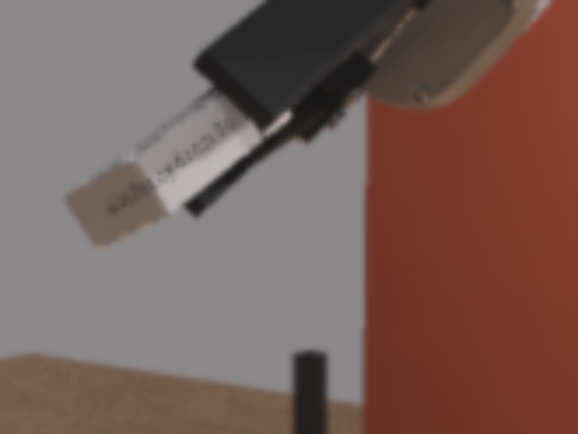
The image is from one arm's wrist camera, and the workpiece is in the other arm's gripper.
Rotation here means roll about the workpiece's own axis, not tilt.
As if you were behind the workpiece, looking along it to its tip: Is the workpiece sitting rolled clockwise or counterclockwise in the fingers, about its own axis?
counterclockwise
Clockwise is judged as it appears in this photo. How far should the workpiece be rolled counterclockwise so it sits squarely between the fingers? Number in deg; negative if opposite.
18
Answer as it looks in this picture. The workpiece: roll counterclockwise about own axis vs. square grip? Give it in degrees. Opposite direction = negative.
-18
